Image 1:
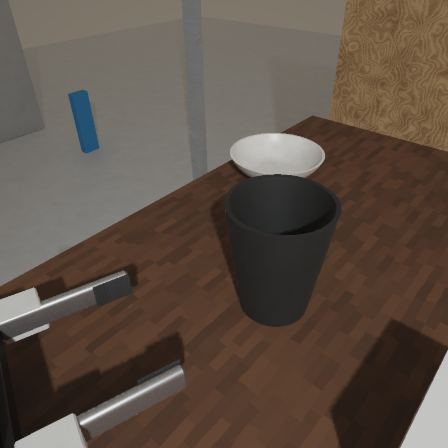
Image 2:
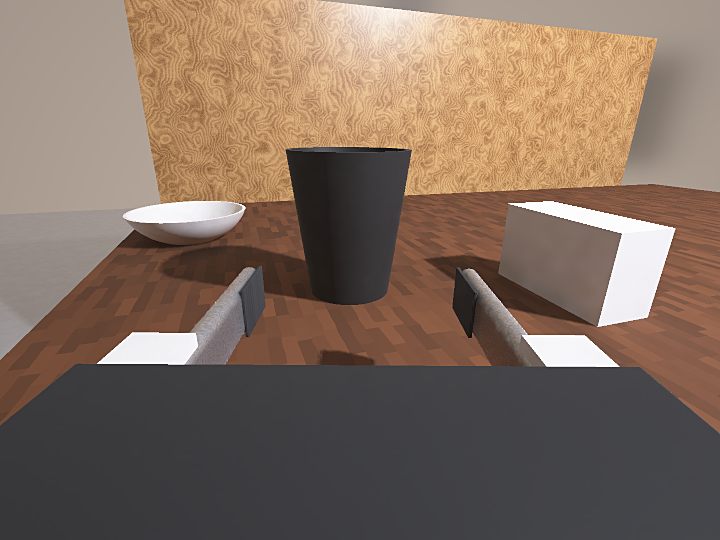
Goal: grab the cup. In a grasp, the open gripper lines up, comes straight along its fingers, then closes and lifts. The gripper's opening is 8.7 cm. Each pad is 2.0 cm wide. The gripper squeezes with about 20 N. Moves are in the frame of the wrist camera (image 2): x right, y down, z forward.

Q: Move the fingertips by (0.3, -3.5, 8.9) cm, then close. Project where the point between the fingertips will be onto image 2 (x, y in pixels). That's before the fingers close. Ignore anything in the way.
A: (363, 231)

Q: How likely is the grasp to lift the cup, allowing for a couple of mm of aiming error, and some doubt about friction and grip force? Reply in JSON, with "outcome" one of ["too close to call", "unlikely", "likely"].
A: {"outcome": "unlikely"}

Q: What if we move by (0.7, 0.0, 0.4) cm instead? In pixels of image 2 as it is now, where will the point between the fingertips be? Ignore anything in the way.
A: (374, 286)

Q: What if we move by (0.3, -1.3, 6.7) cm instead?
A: (364, 262)

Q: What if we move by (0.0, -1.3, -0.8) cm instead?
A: (359, 257)

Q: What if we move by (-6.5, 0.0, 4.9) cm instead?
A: (249, 283)
